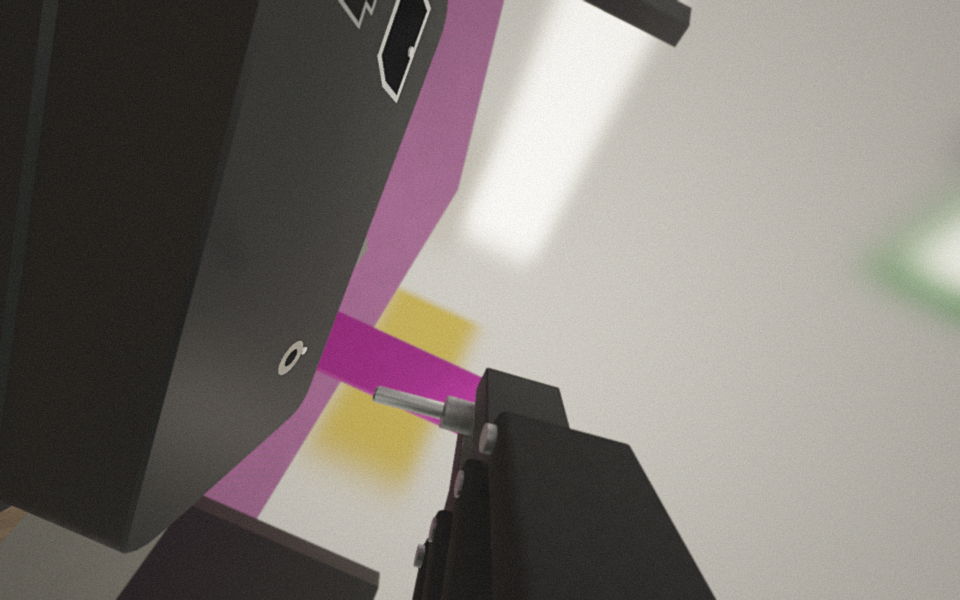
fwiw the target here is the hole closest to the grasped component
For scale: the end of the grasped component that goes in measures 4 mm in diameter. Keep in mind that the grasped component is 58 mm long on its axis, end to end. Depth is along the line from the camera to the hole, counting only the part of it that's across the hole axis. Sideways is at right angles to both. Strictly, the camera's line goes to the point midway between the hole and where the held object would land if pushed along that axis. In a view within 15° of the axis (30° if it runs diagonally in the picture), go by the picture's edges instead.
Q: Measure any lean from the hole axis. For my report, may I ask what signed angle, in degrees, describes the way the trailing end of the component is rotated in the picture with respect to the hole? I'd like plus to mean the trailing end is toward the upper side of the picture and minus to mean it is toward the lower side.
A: +9°

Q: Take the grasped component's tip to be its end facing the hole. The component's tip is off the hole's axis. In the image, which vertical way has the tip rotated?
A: Down

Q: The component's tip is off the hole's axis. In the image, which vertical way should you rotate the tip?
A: Up

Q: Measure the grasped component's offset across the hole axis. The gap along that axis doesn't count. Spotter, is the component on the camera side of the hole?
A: Yes

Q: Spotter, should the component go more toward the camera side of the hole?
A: No

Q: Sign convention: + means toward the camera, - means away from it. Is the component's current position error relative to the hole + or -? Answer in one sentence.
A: The error is +.

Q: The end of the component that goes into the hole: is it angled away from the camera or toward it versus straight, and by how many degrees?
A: Toward the camera, 2°

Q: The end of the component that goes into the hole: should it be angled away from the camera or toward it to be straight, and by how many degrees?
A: Away from the camera, 2°

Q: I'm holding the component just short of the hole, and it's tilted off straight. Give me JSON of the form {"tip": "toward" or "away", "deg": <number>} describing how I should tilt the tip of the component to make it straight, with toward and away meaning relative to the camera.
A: {"tip": "away", "deg": 2}
